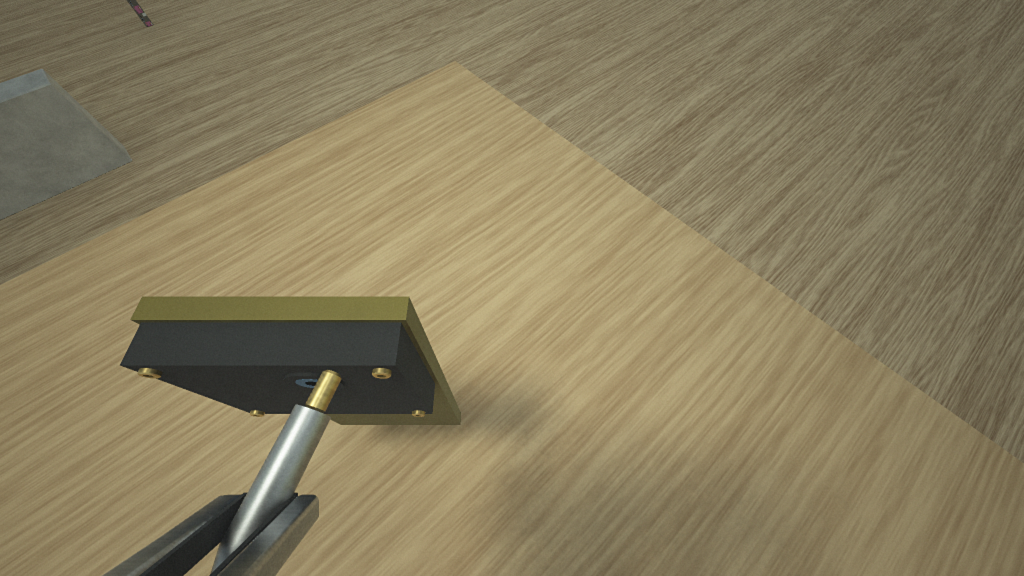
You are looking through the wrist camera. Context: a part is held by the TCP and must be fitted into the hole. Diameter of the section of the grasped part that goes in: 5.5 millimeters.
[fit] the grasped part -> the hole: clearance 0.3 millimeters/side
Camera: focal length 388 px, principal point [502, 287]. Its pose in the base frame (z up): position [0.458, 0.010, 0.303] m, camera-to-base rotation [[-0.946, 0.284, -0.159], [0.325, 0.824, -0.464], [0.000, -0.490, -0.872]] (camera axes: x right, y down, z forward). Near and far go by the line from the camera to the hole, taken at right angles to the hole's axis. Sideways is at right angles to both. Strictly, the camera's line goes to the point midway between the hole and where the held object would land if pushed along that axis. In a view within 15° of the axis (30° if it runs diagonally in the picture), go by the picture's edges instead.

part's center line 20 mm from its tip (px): [295, 445]
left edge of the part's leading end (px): [326, 369]

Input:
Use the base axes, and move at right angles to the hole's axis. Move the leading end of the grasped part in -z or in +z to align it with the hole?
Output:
-z

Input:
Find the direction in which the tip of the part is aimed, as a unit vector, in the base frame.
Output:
[-0.58, -0.81, 0.00]

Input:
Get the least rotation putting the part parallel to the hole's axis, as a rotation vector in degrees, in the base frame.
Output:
[0, 0, 16]
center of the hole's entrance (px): [314, 383]
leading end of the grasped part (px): [333, 372]

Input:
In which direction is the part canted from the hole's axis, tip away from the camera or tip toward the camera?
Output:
toward

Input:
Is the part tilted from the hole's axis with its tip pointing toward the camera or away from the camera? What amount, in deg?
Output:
7 deg toward
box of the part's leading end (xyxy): [326, 369, 340, 375]

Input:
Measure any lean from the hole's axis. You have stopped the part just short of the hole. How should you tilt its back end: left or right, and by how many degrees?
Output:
Right, 15°
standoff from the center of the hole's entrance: 4.0 mm
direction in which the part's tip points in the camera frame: [0.28, -0.84, 0.47]

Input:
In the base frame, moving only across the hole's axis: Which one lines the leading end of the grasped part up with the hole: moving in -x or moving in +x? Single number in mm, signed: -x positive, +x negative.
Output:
-16.5

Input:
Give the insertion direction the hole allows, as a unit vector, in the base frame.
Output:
[-0.33, -0.95, 0.00]

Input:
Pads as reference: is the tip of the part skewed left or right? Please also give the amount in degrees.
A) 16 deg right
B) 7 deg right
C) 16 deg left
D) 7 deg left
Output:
A

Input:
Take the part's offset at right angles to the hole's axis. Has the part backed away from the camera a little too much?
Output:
No
